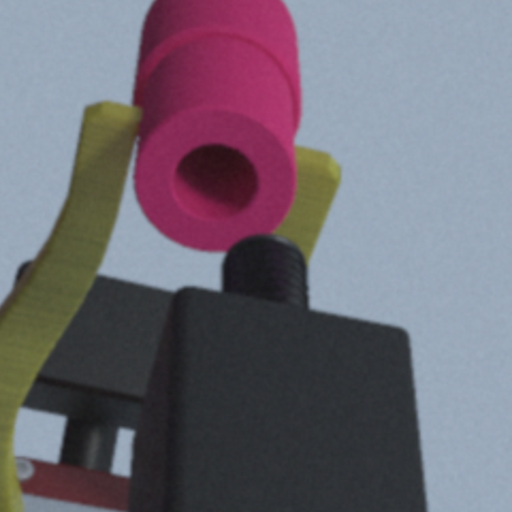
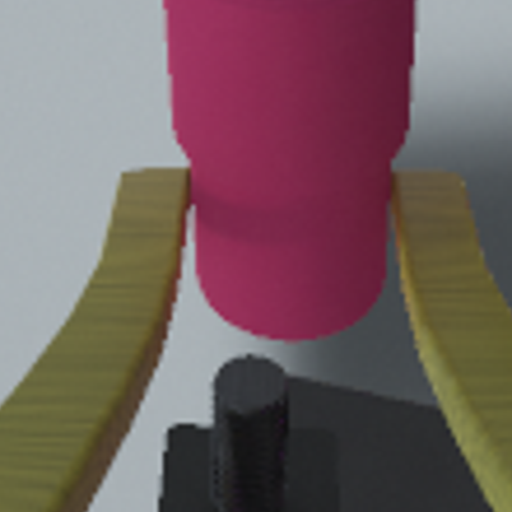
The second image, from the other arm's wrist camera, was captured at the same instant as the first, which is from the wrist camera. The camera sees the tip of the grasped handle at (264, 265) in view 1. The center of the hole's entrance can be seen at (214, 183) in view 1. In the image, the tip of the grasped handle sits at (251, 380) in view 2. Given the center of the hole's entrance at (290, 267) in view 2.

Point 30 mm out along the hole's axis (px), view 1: (211, 310)
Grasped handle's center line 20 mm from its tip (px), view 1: (266, 387)
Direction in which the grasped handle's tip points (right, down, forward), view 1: [-0.02, -0.72, 0.70]
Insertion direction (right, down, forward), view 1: [-0.02, -0.62, 0.78]
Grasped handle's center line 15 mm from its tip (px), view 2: (249, 465)
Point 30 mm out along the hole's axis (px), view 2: (290, 434)
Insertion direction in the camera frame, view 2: [-0.03, -0.83, -0.55]
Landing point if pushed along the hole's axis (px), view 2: (246, 236)
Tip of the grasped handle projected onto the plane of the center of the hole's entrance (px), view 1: (261, 160)

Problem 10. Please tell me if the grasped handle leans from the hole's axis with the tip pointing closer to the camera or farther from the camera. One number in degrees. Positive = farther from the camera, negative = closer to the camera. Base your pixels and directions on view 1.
-7

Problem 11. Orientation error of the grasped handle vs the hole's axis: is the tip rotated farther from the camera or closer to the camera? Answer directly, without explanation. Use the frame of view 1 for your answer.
Closer

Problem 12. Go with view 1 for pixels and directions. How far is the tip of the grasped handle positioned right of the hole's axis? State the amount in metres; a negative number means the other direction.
0.006

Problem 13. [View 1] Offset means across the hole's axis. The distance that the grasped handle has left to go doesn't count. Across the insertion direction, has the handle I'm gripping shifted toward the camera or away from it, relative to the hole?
It has shifted toward the camera.

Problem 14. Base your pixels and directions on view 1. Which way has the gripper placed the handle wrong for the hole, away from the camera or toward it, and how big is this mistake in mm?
Toward the camera, 3 mm.
